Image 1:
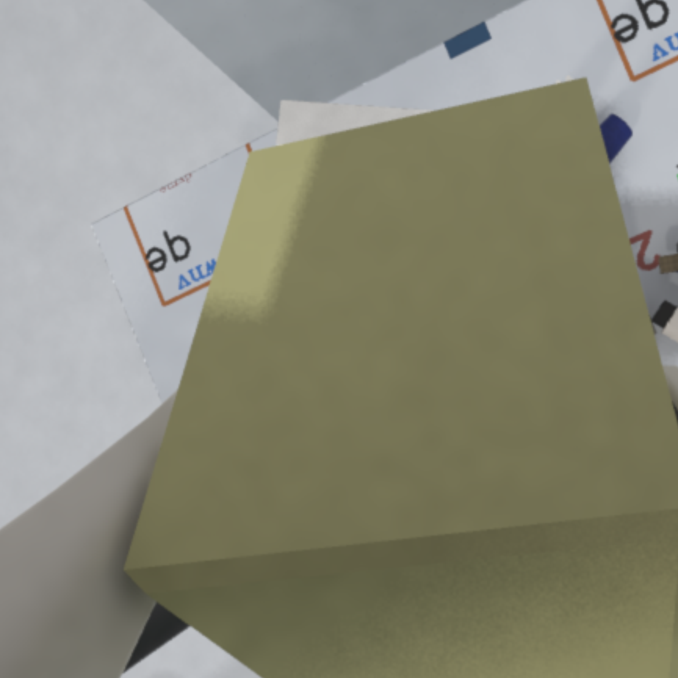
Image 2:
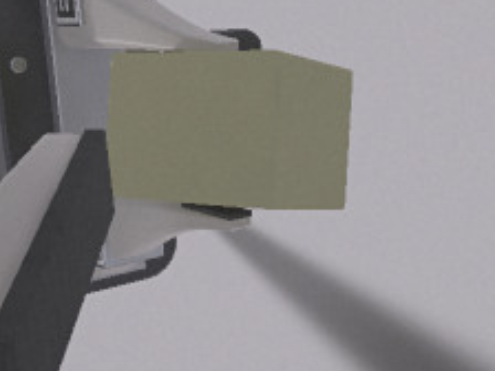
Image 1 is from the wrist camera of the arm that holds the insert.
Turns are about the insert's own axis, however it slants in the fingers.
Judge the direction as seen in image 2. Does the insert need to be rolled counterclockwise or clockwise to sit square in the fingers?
Counterclockwise

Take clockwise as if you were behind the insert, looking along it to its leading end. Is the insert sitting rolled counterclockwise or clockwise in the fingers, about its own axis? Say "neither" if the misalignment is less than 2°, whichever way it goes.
Counterclockwise

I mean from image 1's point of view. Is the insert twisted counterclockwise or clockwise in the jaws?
Counterclockwise
